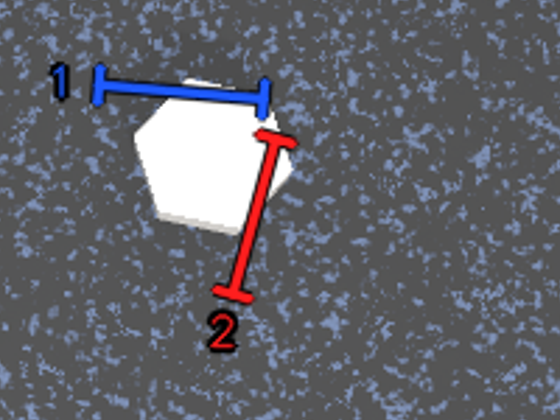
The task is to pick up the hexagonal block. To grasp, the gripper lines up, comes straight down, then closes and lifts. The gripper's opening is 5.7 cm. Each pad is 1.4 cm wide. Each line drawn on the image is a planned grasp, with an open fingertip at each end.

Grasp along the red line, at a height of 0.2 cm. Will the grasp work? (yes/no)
no
